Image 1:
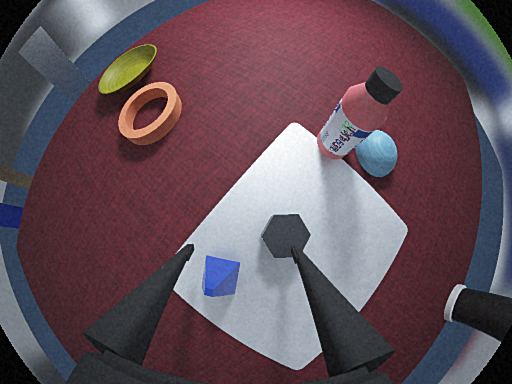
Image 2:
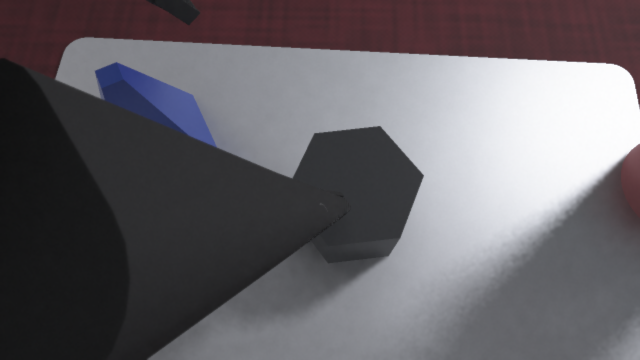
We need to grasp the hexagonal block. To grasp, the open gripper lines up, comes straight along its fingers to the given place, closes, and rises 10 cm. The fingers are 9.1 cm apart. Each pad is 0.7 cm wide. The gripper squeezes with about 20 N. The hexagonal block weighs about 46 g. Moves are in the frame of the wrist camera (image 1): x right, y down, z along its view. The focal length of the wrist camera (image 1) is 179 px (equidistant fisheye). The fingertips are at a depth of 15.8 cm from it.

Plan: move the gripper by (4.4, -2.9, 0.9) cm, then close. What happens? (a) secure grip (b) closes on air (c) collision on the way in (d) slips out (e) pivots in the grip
b

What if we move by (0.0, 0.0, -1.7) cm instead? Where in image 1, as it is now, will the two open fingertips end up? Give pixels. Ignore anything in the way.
(188, 252) and (294, 254)
